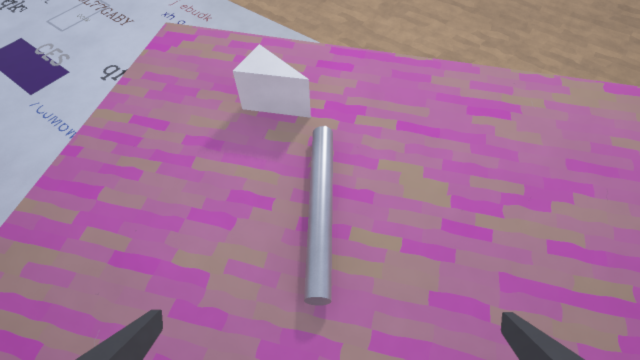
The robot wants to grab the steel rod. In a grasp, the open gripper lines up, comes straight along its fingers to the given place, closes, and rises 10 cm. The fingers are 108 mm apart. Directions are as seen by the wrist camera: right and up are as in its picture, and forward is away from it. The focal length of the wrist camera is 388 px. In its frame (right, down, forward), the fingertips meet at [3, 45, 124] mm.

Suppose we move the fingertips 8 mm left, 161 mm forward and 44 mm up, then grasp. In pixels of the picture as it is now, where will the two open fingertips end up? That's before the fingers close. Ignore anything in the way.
[240, 180] and [387, 180]

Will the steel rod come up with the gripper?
No.

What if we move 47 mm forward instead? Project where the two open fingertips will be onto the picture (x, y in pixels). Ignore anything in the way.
[205, 280] and [450, 282]

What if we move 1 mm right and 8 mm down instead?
[166, 342] and [505, 345]

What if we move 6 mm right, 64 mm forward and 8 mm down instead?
[228, 286] and [451, 288]

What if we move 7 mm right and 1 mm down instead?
[183, 321] and [522, 324]

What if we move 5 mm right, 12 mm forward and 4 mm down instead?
[191, 317] and [500, 319]

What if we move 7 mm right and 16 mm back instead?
[165, 338] and [553, 342]
